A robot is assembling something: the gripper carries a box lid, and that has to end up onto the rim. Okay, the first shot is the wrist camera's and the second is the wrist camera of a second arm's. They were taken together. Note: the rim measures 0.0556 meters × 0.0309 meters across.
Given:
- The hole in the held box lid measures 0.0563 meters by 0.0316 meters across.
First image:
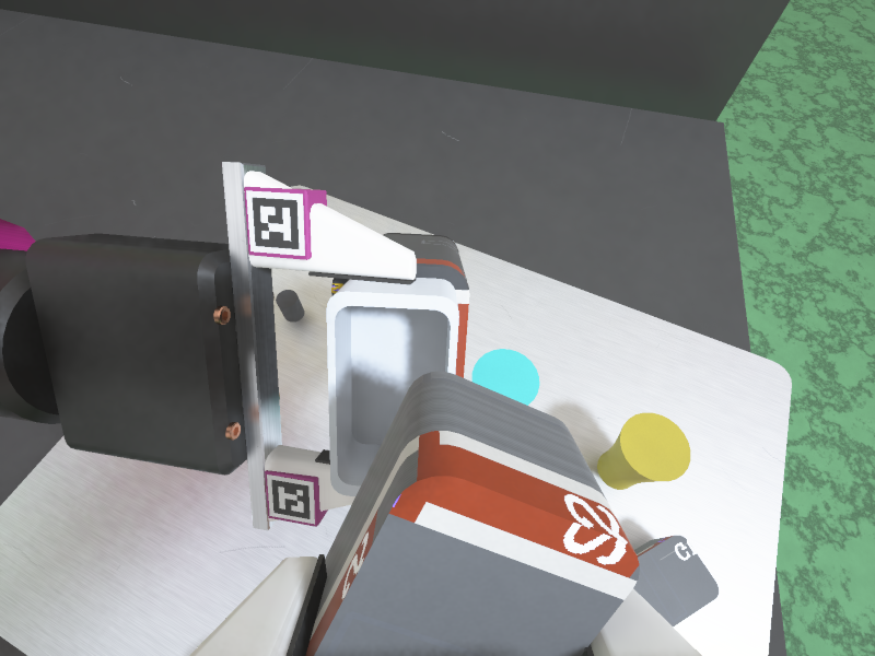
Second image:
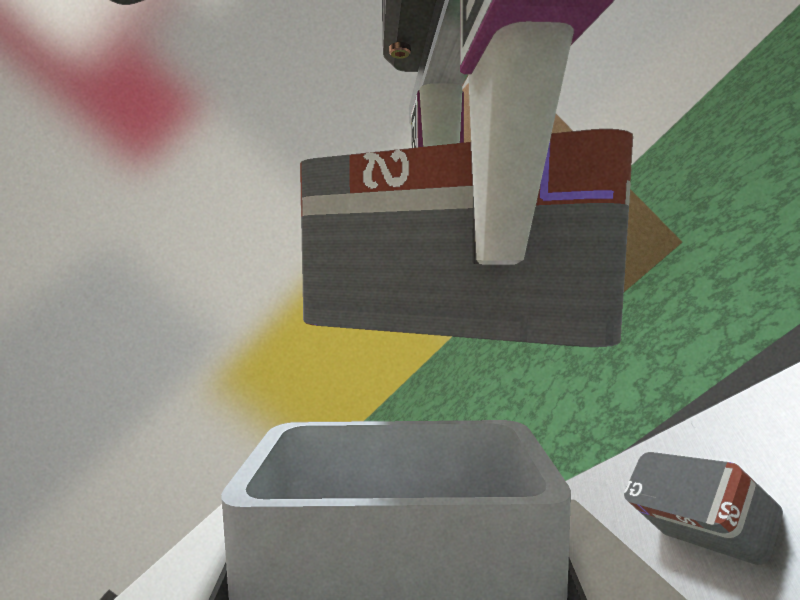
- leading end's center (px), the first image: [439, 511]
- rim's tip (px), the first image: [391, 403]
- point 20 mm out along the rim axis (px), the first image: [381, 447]
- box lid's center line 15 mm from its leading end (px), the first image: [440, 570]
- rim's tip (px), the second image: [397, 454]
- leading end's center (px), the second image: [457, 321]
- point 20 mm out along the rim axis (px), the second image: [395, 350]
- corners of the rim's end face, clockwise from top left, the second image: [274, 422], [522, 419], [581, 503], [210, 507]
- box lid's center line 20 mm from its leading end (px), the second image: [459, 224]
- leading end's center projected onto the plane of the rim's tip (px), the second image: [457, 425]
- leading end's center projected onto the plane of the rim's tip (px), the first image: [439, 450]
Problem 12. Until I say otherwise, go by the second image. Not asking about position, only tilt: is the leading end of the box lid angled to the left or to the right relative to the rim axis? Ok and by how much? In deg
1.1° left
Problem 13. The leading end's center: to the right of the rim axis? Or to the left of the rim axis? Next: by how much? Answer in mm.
12 mm right
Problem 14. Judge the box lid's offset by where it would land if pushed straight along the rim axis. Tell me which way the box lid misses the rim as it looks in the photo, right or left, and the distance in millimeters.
Right, 12 millimeters
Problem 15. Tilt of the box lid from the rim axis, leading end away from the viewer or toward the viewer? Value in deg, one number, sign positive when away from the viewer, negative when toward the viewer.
-0.9
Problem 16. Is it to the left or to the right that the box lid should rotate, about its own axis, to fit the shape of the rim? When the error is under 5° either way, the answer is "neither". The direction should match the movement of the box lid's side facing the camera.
right
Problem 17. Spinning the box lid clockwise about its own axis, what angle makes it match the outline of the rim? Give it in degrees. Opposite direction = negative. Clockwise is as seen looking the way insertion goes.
-22.2
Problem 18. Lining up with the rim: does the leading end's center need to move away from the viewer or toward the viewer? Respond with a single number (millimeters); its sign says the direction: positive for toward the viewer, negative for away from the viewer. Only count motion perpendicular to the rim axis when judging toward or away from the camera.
13
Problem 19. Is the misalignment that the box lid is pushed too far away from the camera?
Yes
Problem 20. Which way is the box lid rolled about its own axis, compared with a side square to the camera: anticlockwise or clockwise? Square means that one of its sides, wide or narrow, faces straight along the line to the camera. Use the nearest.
clockwise
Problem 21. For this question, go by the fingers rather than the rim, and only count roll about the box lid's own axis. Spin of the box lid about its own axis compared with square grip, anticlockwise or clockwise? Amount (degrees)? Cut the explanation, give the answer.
27.0° clockwise
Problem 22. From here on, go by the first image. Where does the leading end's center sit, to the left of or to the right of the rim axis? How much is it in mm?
13 mm right
